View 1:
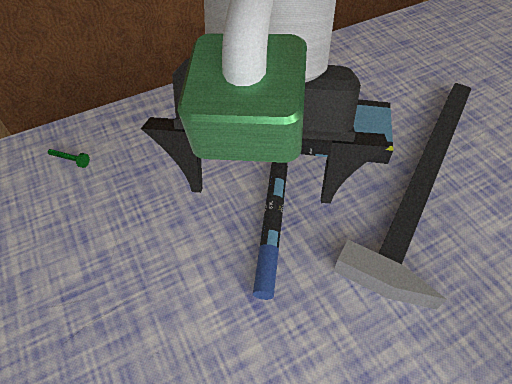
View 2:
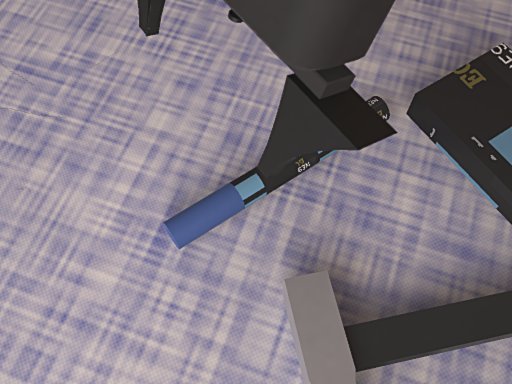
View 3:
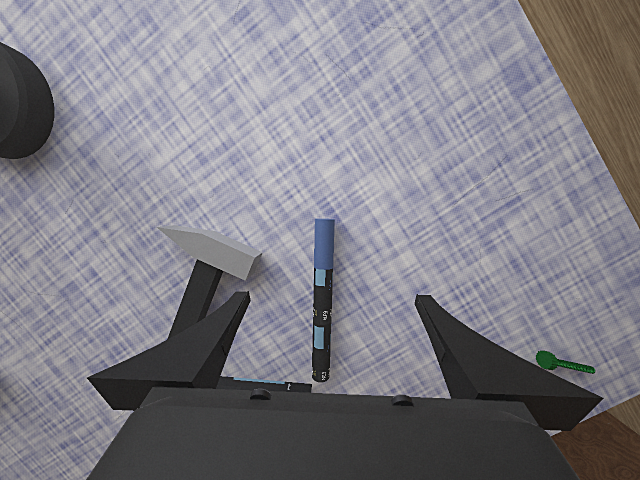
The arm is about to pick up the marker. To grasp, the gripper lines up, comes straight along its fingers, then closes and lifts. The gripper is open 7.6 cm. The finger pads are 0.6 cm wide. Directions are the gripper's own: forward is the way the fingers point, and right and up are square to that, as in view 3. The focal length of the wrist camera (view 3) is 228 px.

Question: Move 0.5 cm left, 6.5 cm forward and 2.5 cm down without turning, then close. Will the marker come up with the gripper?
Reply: No

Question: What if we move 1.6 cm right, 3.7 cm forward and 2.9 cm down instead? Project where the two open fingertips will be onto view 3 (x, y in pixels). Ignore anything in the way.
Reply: (298, 291) and (414, 293)

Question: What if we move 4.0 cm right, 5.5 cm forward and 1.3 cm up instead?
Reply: (334, 223) and (455, 223)
